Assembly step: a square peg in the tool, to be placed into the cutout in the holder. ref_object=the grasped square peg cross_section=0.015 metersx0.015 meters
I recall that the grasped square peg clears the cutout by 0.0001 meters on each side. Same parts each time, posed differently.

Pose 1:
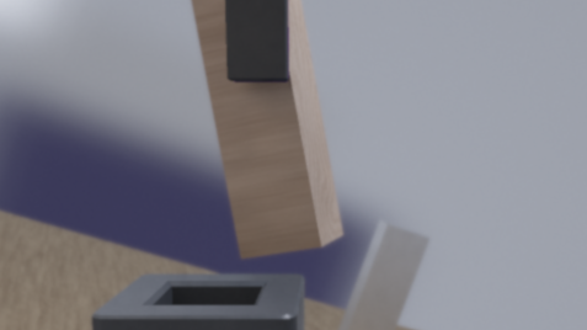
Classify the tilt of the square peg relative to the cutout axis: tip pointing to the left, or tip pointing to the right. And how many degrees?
Right, 10°

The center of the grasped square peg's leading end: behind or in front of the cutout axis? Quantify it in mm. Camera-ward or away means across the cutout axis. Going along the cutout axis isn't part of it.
Behind, 18.3 mm

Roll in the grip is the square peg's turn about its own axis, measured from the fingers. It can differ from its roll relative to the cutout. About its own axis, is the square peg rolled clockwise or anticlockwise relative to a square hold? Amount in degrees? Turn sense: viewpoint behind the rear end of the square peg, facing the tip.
Clockwise, 15°

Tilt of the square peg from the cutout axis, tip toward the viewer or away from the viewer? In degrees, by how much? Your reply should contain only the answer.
Toward, 4°
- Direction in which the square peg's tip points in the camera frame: [0.18, 0.98, 0.09]

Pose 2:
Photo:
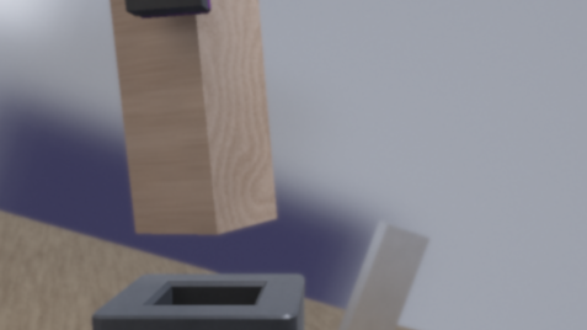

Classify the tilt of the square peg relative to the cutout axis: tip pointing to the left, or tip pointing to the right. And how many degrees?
Right, 4°

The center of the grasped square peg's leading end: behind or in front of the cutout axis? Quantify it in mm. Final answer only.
In front, 2.5 mm
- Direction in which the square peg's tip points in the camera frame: [0.07, 0.99, 0.14]

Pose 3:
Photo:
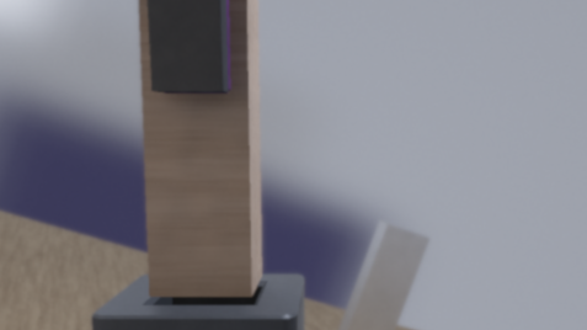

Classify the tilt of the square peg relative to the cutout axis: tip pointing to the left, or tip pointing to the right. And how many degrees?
0°

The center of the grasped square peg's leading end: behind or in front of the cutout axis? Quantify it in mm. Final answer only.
0.0 mm

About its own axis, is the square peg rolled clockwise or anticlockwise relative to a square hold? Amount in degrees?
0°

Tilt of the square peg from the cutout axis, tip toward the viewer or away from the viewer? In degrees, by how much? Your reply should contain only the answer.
0°
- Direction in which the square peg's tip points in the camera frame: [0.00, 0.99, 0.14]

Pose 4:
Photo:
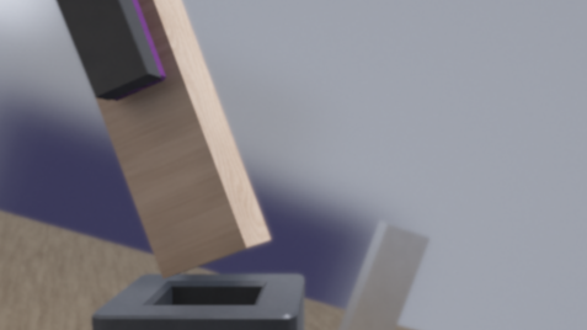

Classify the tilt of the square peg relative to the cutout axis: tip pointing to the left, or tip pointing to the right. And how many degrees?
Right, 19°

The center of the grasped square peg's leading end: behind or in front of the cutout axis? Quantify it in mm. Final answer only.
Behind, 10.1 mm

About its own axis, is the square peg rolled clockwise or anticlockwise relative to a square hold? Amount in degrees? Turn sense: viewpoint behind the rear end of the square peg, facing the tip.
0°

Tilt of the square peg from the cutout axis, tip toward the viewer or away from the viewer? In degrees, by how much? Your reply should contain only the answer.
Toward, 11°
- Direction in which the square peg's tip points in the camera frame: [0.35, 0.94, 0.00]

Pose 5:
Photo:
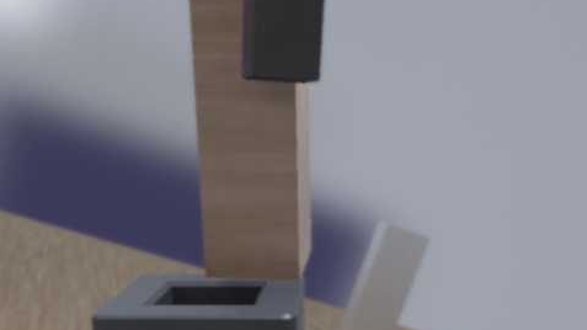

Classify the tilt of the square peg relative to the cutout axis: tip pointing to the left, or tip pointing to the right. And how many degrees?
Right, 1°

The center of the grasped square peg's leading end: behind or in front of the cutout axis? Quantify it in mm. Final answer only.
Behind, 7.2 mm

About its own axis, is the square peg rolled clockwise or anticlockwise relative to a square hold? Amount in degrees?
Clockwise, 23°

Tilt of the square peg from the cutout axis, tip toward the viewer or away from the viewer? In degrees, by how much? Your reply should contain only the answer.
Away, 9°
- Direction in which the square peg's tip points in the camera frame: [0.00, 0.96, 0.29]

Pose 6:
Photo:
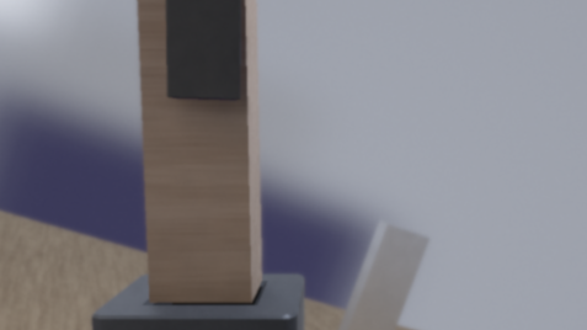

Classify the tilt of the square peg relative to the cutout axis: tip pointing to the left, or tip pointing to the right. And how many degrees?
0°

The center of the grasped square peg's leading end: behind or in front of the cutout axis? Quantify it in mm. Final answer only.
0.0 mm

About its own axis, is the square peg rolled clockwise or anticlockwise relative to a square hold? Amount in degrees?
Clockwise, 9°

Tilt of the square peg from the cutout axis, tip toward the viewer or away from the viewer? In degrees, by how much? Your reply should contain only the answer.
0°
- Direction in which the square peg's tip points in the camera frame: [0.00, 0.99, 0.14]

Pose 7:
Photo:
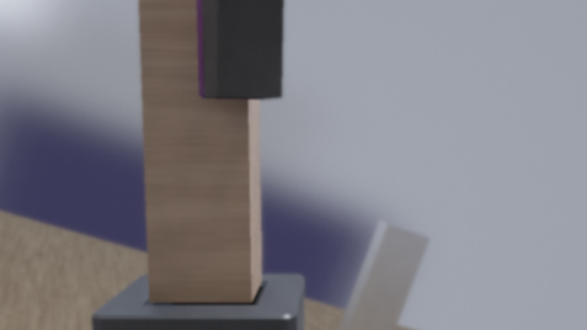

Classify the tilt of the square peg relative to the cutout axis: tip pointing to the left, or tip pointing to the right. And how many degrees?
0°

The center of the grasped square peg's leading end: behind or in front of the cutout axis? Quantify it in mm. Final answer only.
0.0 mm

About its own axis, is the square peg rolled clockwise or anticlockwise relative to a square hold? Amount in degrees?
Clockwise, 30°

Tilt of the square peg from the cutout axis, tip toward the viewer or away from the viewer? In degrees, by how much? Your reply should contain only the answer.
0°
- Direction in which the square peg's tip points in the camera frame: [0.00, 0.99, 0.14]

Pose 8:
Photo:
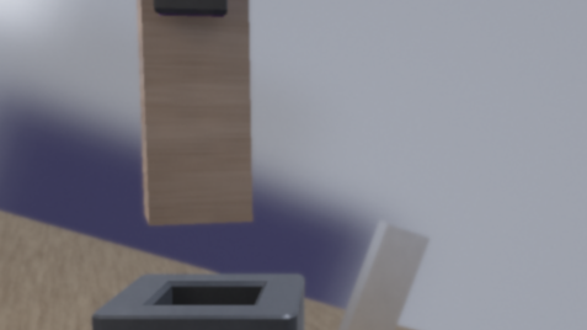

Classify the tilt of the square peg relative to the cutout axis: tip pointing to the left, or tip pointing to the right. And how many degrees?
0°

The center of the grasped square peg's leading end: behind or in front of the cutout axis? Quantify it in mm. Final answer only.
Behind, 1.8 mm

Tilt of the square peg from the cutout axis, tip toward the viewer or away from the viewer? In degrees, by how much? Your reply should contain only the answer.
0°
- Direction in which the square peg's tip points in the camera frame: [0.00, 0.99, 0.14]
